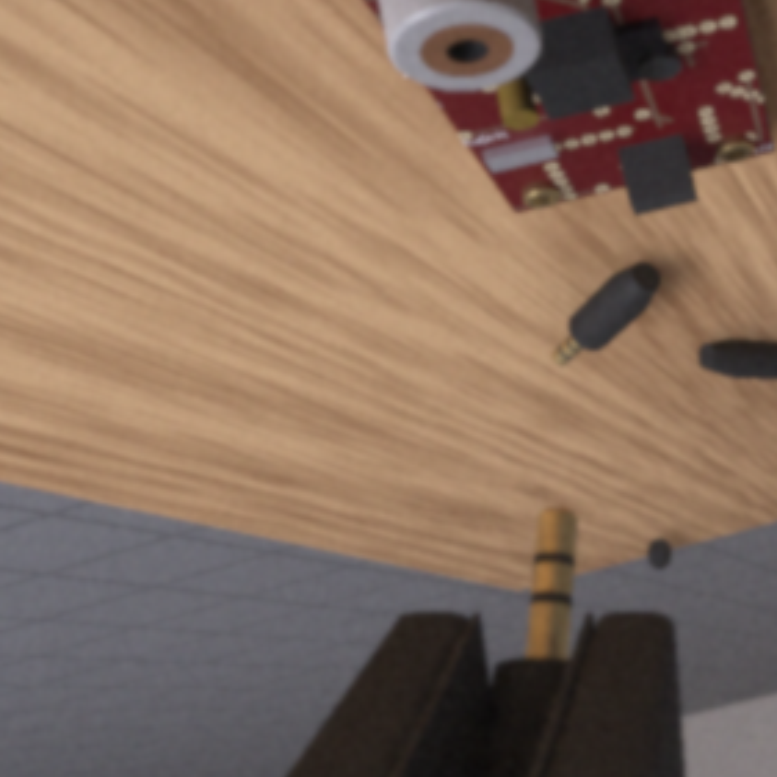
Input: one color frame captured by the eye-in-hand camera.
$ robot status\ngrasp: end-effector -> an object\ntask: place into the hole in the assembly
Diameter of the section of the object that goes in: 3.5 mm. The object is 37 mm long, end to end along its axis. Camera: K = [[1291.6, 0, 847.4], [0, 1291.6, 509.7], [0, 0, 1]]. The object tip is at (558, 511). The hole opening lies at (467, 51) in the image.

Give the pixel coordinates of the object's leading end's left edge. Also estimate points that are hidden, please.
(544, 511)
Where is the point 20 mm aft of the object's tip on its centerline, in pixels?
(539, 740)
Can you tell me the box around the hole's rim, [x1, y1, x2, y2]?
[445, 38, 489, 63]
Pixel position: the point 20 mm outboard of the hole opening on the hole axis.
(505, 247)
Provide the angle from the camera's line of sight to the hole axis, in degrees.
57 deg
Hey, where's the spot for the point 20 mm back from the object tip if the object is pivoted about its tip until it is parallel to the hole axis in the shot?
(602, 738)
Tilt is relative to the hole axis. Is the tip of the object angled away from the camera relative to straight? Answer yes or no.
yes
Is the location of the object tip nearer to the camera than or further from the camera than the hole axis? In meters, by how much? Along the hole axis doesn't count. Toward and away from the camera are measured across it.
Further, 0.0009 m
